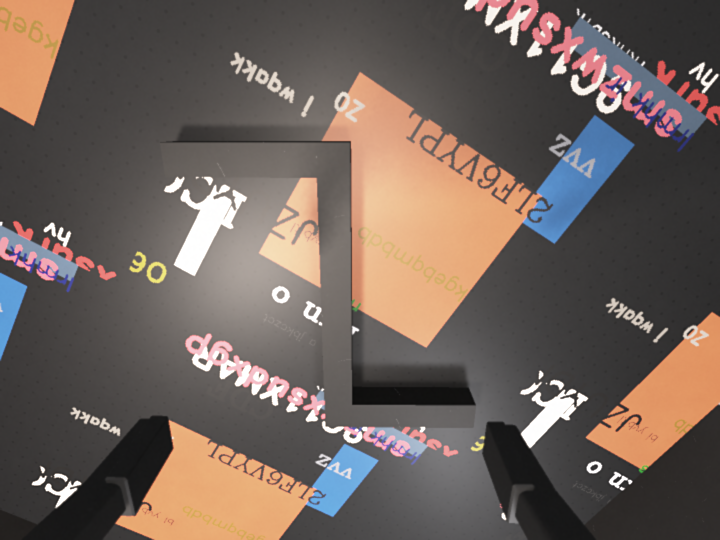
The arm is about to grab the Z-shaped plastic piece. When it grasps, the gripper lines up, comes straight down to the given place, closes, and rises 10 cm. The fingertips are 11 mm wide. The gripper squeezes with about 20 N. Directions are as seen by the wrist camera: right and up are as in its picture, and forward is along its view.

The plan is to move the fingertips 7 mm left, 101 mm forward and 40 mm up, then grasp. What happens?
It's held firmly, and lifts cleanly.

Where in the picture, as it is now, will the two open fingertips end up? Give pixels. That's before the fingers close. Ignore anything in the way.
(241, 291) and (417, 294)

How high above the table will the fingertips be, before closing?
11 mm

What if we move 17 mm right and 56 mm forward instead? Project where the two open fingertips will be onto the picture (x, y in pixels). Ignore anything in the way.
(264, 383) and (482, 386)

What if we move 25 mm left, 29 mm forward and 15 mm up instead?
(141, 364) and (396, 369)
